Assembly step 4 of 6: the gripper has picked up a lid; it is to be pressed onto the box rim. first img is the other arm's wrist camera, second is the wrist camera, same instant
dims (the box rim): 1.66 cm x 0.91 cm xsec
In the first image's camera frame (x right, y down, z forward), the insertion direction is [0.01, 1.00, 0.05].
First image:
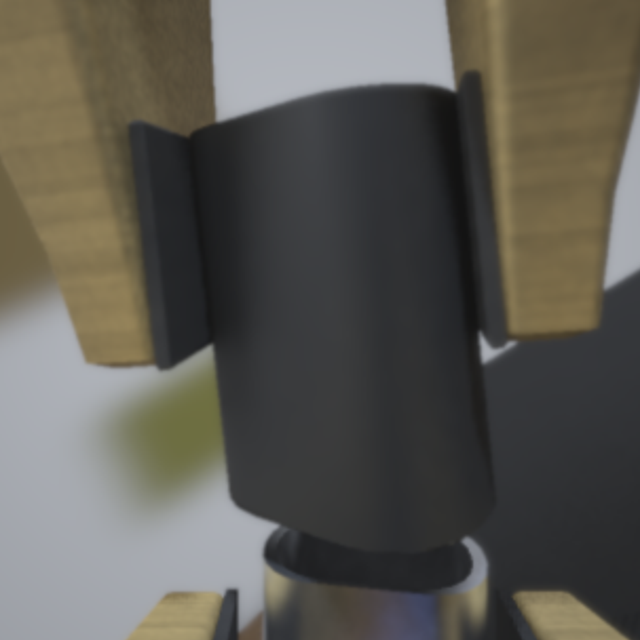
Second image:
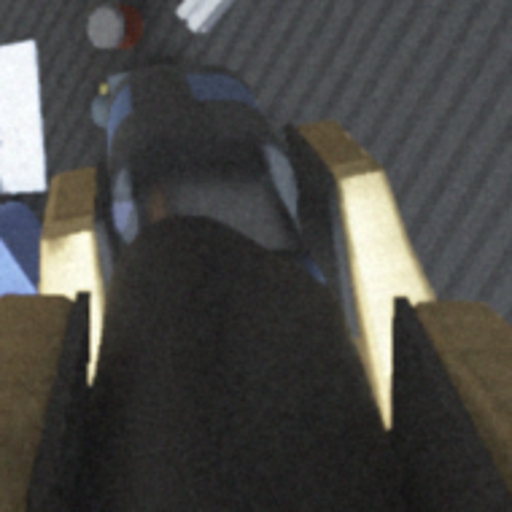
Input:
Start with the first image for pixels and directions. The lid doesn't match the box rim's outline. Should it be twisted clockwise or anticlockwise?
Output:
anticlockwise
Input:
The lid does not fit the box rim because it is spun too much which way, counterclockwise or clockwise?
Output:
clockwise
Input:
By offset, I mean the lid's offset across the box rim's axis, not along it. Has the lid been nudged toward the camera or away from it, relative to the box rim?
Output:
Away from it
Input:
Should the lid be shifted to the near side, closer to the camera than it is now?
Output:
Yes
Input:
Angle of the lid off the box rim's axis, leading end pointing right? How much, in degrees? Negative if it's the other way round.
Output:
6
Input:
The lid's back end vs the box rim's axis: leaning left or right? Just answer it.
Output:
left
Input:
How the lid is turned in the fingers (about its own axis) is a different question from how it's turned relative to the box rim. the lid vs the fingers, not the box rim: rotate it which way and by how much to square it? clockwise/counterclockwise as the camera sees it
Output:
counterclockwise, 29°
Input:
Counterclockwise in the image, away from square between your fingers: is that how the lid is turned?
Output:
No
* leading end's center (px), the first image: (354,492)
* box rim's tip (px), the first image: (372,551)
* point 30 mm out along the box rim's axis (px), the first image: (371,150)
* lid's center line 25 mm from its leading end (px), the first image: (320,169)
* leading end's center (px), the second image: (228,317)
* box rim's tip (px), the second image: (236,300)
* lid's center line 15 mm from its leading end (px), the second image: (242,459)
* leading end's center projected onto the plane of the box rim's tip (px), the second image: (220,290)
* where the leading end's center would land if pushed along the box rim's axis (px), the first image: (354,542)
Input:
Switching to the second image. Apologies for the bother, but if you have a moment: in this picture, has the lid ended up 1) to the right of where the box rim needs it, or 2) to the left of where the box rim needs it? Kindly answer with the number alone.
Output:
2
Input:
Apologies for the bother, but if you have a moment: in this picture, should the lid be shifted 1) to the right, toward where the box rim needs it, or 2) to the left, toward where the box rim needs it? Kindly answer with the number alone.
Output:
1
